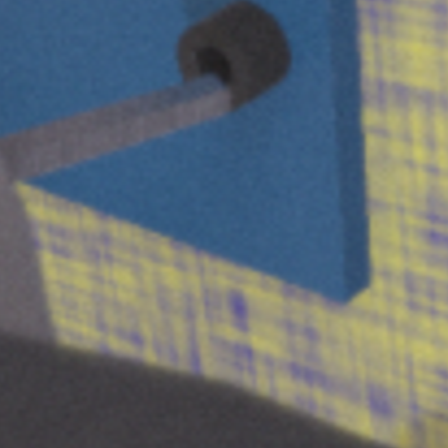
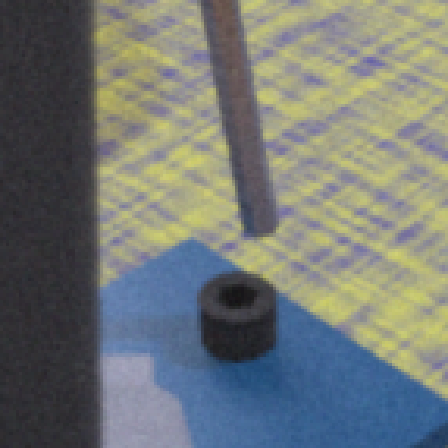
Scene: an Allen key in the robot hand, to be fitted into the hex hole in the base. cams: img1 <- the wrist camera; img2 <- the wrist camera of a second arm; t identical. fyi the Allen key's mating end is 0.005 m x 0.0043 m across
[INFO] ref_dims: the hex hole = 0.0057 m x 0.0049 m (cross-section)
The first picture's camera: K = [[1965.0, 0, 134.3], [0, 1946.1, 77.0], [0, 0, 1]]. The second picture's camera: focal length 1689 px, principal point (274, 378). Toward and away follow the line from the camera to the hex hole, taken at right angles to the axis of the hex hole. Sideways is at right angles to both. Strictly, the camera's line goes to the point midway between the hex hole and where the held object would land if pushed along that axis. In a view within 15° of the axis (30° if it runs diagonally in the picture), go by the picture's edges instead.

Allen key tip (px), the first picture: (213, 96)
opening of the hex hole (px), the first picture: (213, 68)
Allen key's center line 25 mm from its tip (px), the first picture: (44, 149)
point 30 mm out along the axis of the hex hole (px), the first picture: (18, 186)
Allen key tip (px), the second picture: (261, 230)
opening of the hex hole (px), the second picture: (237, 296)
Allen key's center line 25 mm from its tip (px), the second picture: (228, 53)
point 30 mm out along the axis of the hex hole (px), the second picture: (229, 100)
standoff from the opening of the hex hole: 6.9 mm
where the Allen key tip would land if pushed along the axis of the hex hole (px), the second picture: (262, 272)
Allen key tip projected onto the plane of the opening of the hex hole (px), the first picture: (254, 70)
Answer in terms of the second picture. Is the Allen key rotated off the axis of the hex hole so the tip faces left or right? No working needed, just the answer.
right
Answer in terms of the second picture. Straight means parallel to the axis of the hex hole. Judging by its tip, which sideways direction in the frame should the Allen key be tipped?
Left
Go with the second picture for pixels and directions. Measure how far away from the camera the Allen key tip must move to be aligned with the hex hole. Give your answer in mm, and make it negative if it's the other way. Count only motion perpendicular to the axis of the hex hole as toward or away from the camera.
-4.9
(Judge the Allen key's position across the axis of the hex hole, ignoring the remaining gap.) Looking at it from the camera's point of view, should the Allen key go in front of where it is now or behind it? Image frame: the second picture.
front
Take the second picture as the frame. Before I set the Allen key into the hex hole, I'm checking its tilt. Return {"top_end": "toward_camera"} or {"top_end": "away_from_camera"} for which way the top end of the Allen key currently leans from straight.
{"top_end": "away_from_camera"}
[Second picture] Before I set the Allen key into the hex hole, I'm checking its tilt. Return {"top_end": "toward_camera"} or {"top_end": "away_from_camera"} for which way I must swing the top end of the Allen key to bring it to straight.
{"top_end": "toward_camera"}
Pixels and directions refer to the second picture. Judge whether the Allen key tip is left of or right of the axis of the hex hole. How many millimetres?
right, 3.5 mm
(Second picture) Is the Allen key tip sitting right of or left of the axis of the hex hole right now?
right
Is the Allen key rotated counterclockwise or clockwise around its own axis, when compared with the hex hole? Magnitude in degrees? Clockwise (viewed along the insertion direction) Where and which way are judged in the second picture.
Can't tell exactly from this view: somewhere between 22.0 deg clockwise and 10.0 deg counterclockwise. I'd look again from closer, or from another side.
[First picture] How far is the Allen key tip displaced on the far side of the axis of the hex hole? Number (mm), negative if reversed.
-5.5
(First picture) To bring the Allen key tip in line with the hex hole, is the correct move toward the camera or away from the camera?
away
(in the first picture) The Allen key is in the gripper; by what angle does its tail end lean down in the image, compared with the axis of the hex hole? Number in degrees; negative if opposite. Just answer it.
-9.7
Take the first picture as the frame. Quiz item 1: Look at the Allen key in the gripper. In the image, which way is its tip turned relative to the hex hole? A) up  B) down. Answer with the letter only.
B
